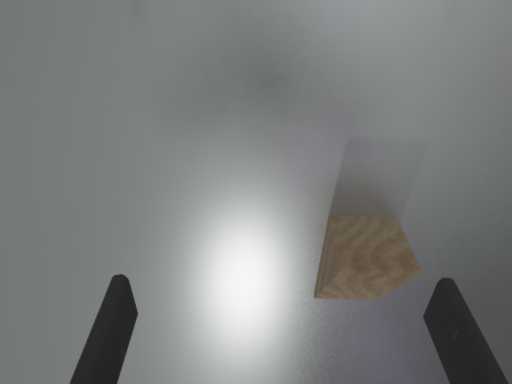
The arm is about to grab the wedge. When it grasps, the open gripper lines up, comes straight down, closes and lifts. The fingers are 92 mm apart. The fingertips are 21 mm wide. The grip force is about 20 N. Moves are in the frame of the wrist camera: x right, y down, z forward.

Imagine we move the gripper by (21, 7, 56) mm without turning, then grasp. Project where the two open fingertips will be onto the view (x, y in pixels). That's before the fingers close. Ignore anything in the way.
(219, 276) and (419, 278)

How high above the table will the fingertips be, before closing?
18 mm

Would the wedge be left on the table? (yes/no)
no

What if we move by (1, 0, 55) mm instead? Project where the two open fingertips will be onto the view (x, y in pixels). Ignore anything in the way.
(174, 262) and (375, 264)

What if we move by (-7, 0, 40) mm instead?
(147, 268) and (368, 270)

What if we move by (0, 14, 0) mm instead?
(134, 338) and (428, 341)

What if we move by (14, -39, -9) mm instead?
(173, 166) and (491, 169)

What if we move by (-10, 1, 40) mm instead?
(140, 270) and (360, 272)

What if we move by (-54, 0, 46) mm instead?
(43, 265) and (256, 267)
